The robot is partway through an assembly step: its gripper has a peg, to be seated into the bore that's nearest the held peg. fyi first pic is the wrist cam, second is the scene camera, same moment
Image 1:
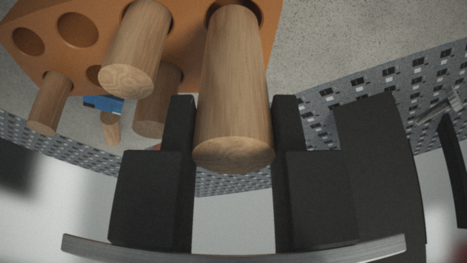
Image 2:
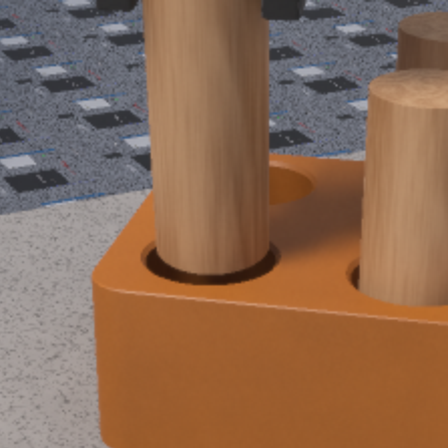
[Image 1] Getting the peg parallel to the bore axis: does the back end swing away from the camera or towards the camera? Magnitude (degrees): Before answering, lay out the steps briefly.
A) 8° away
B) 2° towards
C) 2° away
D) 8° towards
Tip at [233, 26]
50 mm back along its center line: [233, 85]
If it were straight, that would be at [234, 94]
The difference has a component of 8.7 px towards the camera
At about 1.31 px/mm, that's 8.7 / 1.31 = 6.6 mm
Its back end leans asin(6.6 / 50) = 8° that way, so its tip points away from the camera
Final answer: A
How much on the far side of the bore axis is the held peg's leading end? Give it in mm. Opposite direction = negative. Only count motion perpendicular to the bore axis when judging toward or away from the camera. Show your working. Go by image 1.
Image 1: tip at [233, 26], bore at [233, 20]
Image 2: tip at [212, 244], bore at [210, 255]
Let g be the gap along the axis, d the offset away from image 1's camera, and s the offset to the right in image 1
s ≈ -0.1 mm
In image 1 it looks 3.4 mm out along the axis: 0.6 g + 0.8 d = 3.4
In image 2 it looks 2.9 mm out along the axis: 0.91 g + 0.4 d + 0.07 s = 2.9
Solving: g = 2.0 mm, d = 2.8 mm
Final answer: +2.8
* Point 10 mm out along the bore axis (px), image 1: [233, 30]
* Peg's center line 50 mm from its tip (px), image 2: [207, 58]
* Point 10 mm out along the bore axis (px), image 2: [210, 218]
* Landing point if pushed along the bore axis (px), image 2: [212, 251]
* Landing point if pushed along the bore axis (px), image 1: [233, 23]
